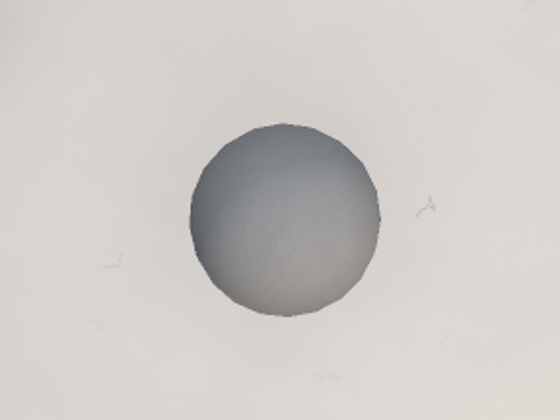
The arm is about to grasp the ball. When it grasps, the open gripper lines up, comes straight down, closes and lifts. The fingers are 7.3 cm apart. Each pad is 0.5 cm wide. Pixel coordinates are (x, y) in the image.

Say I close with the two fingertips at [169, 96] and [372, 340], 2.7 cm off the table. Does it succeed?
Yes
